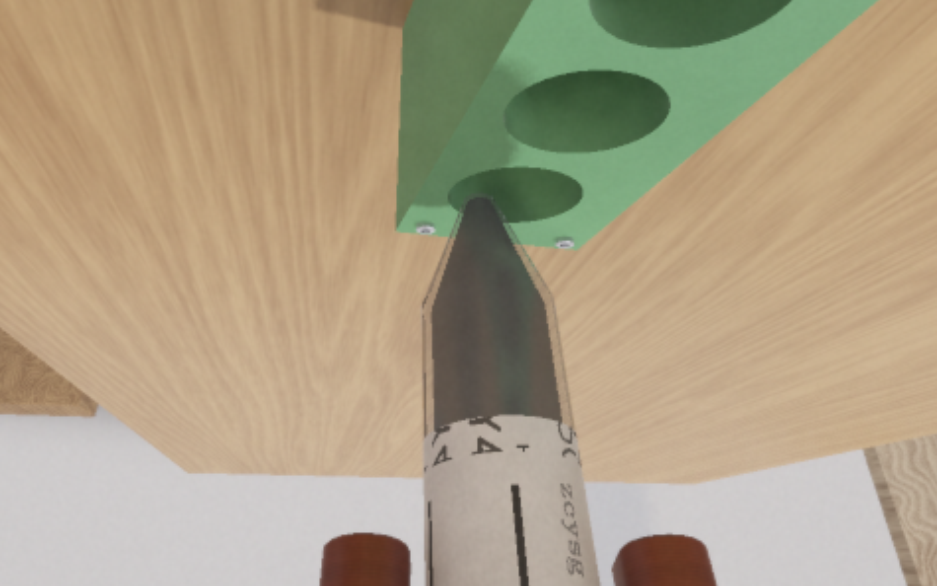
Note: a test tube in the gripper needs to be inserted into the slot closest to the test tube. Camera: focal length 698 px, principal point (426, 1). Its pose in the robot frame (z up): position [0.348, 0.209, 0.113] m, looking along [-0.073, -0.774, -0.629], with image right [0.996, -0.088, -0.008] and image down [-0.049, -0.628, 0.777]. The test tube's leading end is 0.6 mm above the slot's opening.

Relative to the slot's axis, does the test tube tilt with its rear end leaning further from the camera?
no
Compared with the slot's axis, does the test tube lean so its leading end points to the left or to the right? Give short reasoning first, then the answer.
Leading end at (478, 200)
50 mm back along its center line: (504, 502)
If it were straight, that would be at (491, 511)
The difference has a component of 14.6 px to the right
At about 6.69 px/mm, that's 14.6 / 6.69 = 2.2 mm
Its rear end leans asin(2.2 / 50) = 3° that way, so its leading end points to the left
=> left
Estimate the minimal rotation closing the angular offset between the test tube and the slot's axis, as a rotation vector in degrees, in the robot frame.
[9, -2, 0]
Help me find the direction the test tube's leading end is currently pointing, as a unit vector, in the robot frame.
[-0.04, -0.15, -0.99]
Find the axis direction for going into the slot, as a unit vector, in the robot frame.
[0.00, 0.00, -1.00]
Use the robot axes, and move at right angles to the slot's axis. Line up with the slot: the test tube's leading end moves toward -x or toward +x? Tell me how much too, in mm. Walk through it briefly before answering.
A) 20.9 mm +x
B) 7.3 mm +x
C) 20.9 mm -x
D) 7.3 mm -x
Move to the right ≈ 7.3 mm, along [1.00, 0.01, 0.00]
Move further from the camera ≈ 0.2 mm, along [0.01, -1.00, 0.00]
x: 7.3 × 1.0 + 0.2 × 0.01 = 7.3 mm
=> B
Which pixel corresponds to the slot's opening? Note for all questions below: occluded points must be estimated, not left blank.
(515, 197)
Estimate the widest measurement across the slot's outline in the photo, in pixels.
135 px
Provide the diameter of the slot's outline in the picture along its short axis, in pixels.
55 px
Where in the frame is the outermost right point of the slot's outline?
(583, 194)
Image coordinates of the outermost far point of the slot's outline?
(515, 222)
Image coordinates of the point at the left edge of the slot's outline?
(448, 199)
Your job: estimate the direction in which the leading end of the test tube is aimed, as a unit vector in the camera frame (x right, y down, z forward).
[-0.02, -0.67, 0.74]
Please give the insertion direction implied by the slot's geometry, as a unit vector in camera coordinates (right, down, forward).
[0.01, -0.78, 0.63]
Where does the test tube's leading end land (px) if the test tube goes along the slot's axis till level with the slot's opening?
(478, 197)
